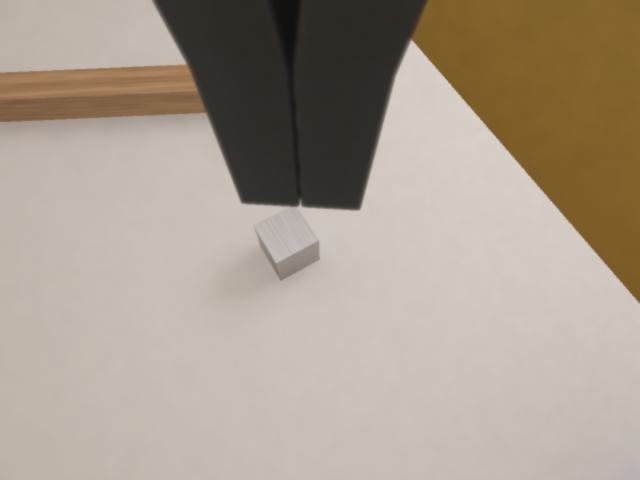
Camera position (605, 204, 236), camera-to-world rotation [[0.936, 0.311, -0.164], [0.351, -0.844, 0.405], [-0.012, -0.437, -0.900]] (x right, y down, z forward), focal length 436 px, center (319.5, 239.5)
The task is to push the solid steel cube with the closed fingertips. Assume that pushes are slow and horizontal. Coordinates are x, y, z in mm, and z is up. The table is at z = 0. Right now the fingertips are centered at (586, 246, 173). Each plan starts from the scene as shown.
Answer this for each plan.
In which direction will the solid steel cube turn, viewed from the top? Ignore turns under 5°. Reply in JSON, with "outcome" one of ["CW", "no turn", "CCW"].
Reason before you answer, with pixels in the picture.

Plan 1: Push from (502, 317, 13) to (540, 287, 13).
Center of mass: (287, 243)
Path: (230, 190) to (268, 252)
Looking along the push, its line passes 12 mm right of the center of mass.
Pushing on the right turns it counterclockwise.
Answer: {"outcome": "CCW"}

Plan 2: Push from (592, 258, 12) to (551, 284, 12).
Center of mass: (287, 243)
Path: (338, 334) to (284, 264)
Looking along the push, its line passes 9 mm left of the center of mass.
Pushing on the left turns it clockwise.
Answer: {"outcome": "CW"}

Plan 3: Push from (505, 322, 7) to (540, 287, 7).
Center of mass: (287, 243)
Path: (240, 190) to (268, 257)
Looking along the push, its line passes 13 mm right of the center of mass.
Pushing on the right turns it counterclockwise.
Answer: {"outcome": "CCW"}
